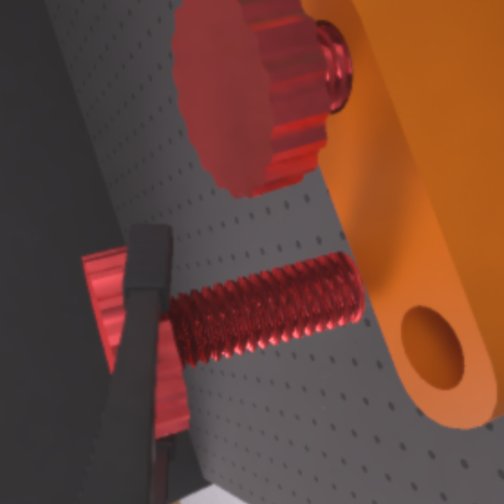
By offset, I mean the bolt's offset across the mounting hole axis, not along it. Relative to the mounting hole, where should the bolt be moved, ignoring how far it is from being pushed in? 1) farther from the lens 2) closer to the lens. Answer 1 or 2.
2

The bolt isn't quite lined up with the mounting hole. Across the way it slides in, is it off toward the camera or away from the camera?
away

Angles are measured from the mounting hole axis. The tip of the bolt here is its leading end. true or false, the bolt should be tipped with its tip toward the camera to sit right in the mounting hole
false

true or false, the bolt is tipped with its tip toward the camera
true

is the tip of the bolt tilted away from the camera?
no

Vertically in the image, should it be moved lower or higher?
Lower

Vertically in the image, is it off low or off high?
High

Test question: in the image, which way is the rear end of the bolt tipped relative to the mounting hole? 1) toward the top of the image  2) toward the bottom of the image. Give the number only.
1

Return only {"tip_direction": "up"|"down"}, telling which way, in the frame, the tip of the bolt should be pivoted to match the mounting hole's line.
{"tip_direction": "up"}
